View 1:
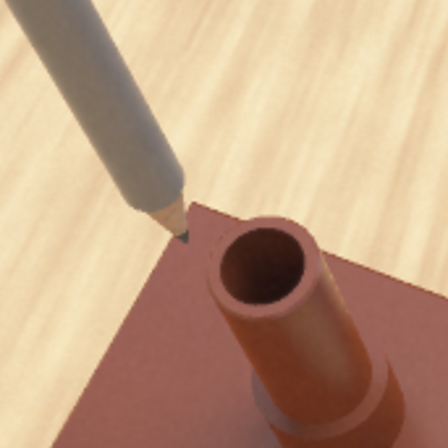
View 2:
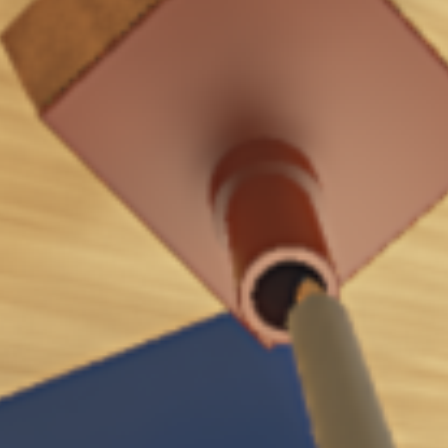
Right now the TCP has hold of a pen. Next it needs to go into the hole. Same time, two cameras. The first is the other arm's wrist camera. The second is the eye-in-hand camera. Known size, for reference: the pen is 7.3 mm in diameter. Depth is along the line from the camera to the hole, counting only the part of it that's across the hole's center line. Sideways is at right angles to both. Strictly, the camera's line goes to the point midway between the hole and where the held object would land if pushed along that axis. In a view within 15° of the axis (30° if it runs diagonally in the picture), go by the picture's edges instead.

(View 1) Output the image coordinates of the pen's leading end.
[186, 240]
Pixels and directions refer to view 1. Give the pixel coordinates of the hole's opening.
[262, 266]
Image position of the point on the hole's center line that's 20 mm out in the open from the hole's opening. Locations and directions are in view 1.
[220, 185]
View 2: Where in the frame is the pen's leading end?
[305, 278]
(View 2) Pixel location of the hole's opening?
[289, 295]
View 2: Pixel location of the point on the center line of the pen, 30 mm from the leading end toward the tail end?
[337, 385]
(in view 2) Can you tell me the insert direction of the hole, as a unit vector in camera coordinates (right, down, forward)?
[-0.01, -0.26, 0.96]
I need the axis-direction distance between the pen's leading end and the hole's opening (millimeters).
10.5 mm
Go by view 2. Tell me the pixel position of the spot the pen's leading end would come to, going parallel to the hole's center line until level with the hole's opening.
[297, 249]
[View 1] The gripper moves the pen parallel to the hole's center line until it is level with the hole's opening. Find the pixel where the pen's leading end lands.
[208, 280]
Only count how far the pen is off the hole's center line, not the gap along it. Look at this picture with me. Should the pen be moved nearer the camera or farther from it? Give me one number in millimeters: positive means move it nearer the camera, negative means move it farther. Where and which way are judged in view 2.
-6.0 mm
